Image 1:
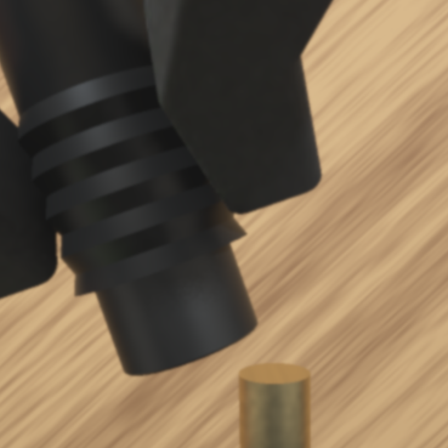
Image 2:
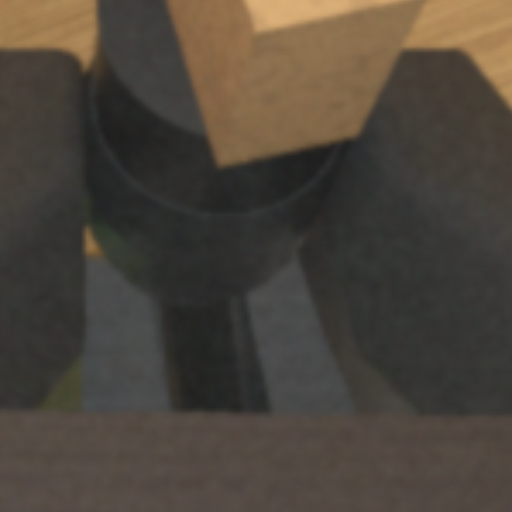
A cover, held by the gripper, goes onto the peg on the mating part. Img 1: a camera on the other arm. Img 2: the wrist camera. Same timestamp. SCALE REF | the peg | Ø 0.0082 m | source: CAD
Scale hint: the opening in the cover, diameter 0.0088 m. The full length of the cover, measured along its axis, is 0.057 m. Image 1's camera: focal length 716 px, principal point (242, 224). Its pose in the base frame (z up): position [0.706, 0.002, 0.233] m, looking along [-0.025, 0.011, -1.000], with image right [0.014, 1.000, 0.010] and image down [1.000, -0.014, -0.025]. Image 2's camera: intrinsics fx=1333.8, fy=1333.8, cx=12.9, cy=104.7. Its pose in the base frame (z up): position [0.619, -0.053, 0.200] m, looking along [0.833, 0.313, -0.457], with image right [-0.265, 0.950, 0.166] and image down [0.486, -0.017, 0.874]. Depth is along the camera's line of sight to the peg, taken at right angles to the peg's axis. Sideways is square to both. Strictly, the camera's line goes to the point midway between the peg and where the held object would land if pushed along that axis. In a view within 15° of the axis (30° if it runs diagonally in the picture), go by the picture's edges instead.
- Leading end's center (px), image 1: (192, 348)
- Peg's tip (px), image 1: (274, 372)
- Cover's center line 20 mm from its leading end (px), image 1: (127, 166)
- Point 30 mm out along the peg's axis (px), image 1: (271, 105)
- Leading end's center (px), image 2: (187, 224)
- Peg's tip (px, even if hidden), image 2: (242, 174)
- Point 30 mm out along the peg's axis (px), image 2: (417, 35)
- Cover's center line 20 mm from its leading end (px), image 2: (208, 138)
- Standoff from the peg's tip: 4.5 mm
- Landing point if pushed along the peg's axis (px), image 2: (167, 240)
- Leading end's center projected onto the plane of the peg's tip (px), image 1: (193, 390)
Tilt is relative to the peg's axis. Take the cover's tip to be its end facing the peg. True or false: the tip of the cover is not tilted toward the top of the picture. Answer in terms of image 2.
True
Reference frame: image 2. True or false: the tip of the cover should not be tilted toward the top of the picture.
False
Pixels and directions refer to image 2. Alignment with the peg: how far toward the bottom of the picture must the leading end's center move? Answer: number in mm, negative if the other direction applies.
-0.4
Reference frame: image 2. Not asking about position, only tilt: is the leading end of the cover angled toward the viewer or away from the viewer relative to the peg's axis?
Away
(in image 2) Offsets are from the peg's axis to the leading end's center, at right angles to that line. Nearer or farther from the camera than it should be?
nearer
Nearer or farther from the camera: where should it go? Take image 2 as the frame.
farther
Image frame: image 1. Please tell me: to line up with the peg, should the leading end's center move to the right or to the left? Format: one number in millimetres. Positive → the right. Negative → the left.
8.9
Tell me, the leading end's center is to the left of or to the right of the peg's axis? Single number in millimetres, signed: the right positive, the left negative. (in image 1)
-8.9
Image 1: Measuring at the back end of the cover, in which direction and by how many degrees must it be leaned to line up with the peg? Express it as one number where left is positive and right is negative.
-19°
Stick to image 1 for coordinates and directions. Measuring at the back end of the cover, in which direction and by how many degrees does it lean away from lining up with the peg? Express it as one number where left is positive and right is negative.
+19°
